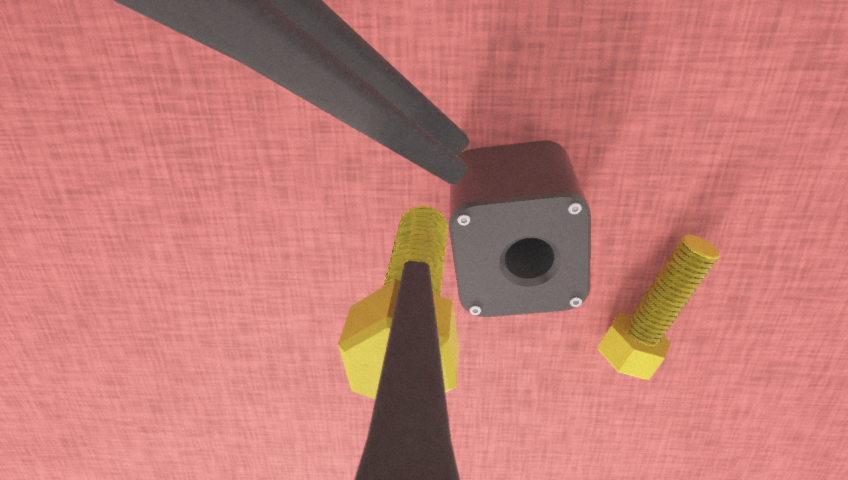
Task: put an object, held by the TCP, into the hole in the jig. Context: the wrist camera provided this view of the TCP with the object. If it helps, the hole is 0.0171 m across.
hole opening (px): [530, 261]
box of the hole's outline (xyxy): [505, 240, 555, 281]
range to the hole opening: 20.1 cm
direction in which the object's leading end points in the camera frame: [0.09, -0.52, 0.85]
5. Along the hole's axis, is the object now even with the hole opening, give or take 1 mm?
no
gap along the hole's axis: 8.1 mm
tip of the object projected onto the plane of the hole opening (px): [424, 213]
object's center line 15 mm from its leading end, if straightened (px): [421, 251]
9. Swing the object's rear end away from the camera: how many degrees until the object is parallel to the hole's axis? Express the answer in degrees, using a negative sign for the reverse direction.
0
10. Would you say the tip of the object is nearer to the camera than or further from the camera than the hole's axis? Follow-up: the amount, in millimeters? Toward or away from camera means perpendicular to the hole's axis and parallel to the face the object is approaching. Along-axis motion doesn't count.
nearer, 21.5 mm
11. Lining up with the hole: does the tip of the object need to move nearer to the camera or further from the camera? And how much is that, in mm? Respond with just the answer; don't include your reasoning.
further, 21.5 mm
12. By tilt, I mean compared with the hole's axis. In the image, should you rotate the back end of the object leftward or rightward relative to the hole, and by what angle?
Rightward, 2°
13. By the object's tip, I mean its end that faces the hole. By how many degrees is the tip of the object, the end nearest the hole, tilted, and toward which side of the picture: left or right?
2° to the right
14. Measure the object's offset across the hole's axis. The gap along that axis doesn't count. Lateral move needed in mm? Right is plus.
34.3 mm
